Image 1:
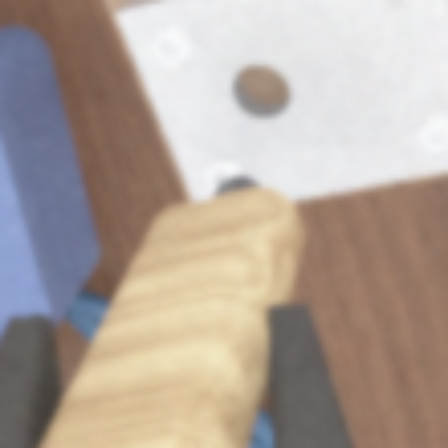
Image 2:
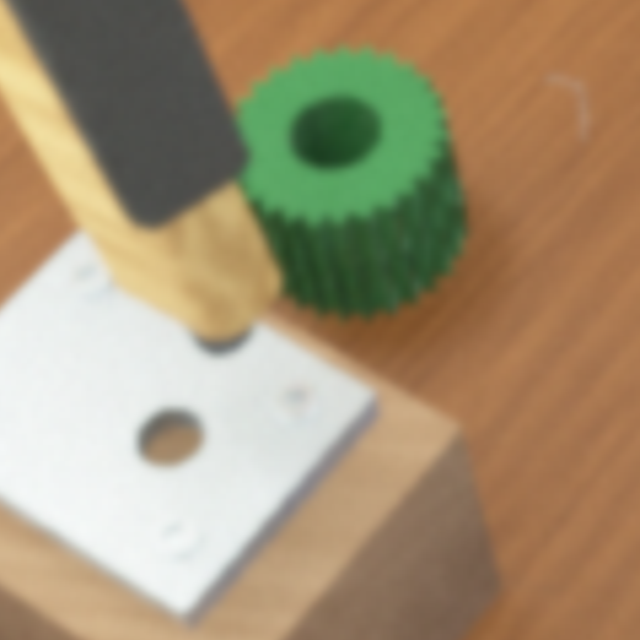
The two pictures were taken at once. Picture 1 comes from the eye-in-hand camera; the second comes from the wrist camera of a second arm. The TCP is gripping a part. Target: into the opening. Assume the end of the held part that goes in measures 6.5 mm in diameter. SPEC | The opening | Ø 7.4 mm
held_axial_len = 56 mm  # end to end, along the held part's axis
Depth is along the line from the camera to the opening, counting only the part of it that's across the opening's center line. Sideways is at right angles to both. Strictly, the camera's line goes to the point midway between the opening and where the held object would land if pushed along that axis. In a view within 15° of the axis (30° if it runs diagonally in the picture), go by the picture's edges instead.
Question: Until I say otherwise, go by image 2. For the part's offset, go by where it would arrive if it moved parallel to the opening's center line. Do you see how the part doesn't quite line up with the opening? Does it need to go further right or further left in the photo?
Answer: It needs to go further left.
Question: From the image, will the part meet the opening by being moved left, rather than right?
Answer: Yes
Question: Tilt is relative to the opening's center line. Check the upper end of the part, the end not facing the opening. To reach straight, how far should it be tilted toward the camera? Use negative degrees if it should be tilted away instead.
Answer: 3°
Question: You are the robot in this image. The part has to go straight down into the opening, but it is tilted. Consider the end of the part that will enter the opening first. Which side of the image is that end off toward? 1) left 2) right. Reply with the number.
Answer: 2
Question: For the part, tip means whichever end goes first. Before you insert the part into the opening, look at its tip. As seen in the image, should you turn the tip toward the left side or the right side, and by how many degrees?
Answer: The left side, 5 degrees
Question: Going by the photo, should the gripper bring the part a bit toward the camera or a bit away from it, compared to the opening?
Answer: A bit toward the camera, 2 mm.
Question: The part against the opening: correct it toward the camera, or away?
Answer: toward the camera
